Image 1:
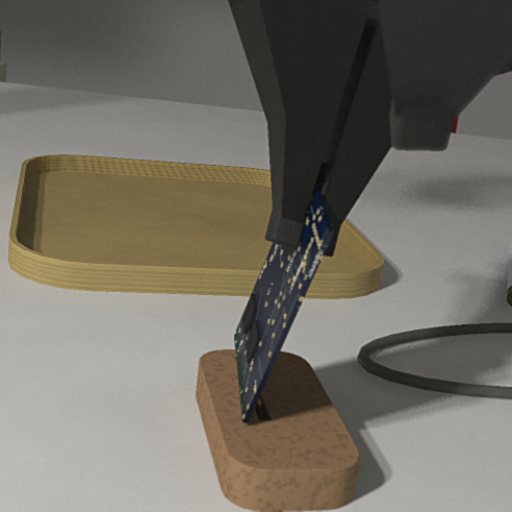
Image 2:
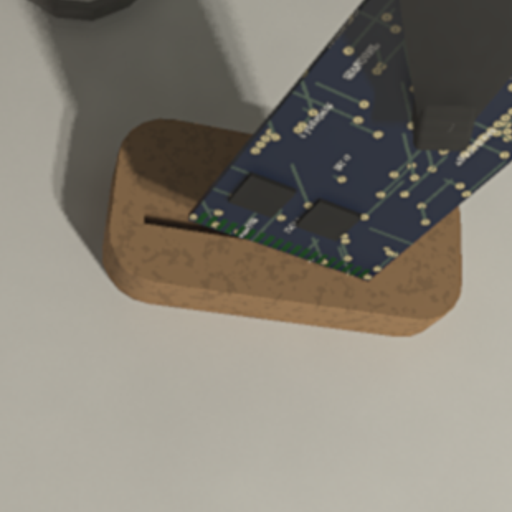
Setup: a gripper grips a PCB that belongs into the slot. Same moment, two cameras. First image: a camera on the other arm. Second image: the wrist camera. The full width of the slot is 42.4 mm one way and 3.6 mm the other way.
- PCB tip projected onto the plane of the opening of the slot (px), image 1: [238, 395]
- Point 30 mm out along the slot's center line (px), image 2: [290, 166]
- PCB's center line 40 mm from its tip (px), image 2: [400, 131]

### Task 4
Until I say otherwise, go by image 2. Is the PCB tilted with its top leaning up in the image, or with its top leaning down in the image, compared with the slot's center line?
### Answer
Up
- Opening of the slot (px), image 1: [251, 386]
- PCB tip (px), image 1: [240, 377]
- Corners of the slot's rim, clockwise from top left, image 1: [234, 357], [245, 357], [271, 420], [259, 420]

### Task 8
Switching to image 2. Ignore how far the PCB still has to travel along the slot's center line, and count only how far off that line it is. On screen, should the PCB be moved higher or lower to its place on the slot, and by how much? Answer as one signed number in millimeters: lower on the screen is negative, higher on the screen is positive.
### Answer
+5.4 mm
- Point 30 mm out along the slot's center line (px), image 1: [263, 294]
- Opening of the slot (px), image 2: [249, 232]

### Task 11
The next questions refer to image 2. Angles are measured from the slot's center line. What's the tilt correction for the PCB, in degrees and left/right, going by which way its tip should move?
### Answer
14° right

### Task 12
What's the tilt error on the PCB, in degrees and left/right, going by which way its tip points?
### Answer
14° left
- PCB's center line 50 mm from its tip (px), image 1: [300, 236]
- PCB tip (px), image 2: [281, 249]

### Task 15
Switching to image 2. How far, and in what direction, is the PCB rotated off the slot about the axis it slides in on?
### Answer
3 degrees clockwise
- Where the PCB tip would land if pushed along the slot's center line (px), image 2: [274, 260]

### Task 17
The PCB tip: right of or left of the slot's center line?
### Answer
Right
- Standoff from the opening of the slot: 5.8 mm

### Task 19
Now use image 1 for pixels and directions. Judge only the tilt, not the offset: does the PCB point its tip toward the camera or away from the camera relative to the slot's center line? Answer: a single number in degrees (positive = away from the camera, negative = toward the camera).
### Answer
11

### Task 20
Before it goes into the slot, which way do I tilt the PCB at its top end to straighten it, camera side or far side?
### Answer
Far side
